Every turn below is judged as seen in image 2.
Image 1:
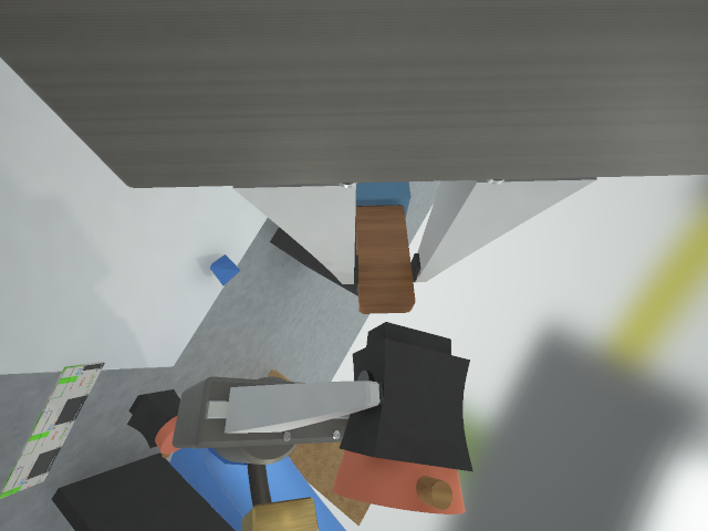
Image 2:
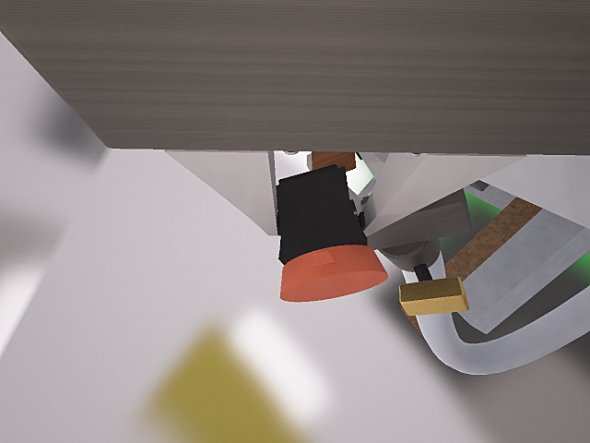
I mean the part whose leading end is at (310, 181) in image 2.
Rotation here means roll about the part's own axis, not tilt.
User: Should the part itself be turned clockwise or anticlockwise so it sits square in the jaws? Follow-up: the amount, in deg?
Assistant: Clockwise, 16°
